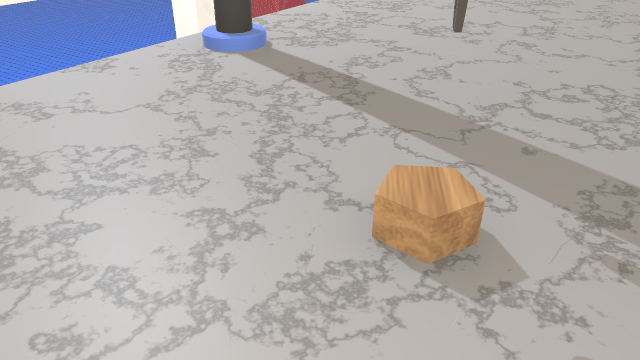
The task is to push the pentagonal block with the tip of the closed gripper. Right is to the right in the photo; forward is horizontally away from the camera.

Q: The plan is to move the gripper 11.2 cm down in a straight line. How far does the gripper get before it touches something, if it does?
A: About 10.8 cm
